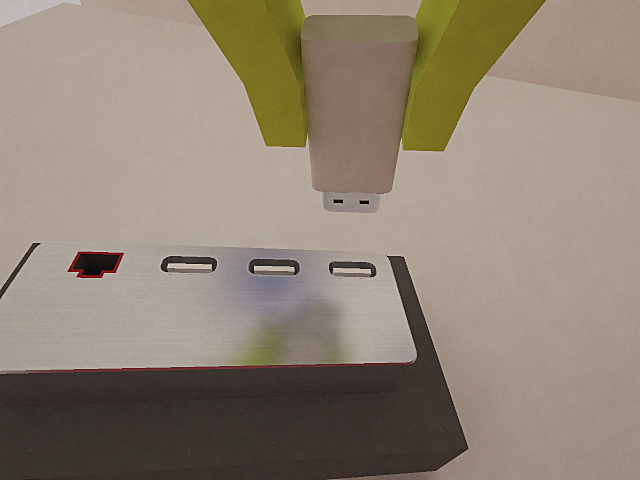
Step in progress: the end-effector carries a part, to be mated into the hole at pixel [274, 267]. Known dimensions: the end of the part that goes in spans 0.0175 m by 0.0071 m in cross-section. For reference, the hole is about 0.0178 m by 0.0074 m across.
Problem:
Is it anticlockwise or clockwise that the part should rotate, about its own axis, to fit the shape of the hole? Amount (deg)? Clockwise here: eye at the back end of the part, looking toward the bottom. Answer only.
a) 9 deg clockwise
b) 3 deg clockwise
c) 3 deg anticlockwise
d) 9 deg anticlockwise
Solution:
d
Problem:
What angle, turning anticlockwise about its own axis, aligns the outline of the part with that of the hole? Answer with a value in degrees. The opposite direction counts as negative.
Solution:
+9
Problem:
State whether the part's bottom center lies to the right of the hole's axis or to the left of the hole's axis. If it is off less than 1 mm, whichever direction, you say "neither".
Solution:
right
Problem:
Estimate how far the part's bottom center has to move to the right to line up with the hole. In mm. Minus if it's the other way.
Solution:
-22
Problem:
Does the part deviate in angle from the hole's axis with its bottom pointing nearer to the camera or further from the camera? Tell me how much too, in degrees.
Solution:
further, 11 deg
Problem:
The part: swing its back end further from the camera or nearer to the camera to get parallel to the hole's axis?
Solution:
further
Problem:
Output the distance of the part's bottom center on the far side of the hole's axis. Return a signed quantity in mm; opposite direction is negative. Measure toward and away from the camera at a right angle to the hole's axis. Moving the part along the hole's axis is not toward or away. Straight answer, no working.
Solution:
+6
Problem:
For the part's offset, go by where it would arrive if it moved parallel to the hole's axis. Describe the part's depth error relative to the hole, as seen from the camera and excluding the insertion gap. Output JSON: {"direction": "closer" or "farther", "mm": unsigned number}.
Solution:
{"direction": "farther", "mm": 6}
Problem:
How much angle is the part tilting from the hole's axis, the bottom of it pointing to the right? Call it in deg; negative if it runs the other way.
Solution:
+9
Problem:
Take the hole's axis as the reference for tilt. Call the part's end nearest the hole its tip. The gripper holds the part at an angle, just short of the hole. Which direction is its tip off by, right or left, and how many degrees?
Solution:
Right, 9 degrees
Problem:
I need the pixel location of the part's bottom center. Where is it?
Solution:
[351, 204]
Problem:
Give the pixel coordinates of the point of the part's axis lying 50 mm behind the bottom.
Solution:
[359, 30]
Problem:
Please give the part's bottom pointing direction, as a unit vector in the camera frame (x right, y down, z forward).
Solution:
[0.02, 0.58, 0.82]
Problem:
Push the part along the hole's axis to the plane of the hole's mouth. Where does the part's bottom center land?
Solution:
[336, 263]
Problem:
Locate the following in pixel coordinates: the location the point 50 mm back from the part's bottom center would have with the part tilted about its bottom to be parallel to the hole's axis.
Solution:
[397, 18]
